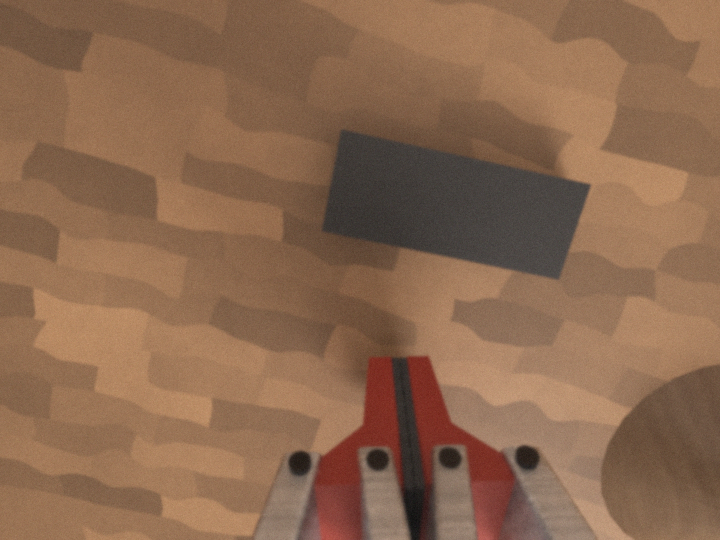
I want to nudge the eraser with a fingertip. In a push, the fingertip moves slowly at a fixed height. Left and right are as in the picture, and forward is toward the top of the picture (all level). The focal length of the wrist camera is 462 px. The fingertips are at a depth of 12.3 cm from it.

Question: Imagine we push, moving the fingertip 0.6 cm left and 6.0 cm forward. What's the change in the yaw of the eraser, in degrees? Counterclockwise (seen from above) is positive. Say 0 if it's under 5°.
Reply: -46

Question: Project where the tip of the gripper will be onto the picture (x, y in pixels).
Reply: (378, 157)

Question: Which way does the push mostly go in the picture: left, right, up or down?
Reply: up

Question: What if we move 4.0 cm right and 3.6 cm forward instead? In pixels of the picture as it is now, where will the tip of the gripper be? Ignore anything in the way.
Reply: (564, 255)

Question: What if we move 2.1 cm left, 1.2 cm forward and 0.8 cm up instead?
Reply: (316, 361)
